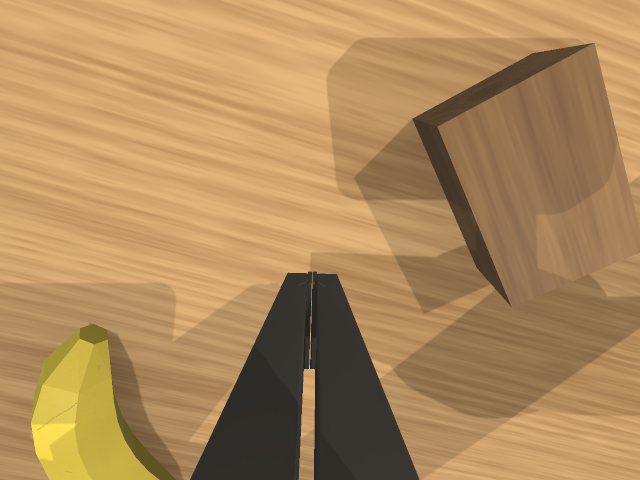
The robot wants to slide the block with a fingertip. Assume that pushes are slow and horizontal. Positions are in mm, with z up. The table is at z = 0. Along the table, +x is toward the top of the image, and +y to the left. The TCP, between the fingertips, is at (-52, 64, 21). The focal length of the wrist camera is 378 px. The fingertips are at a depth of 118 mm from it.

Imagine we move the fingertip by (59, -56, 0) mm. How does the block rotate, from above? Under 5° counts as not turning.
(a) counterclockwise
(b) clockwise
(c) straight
b
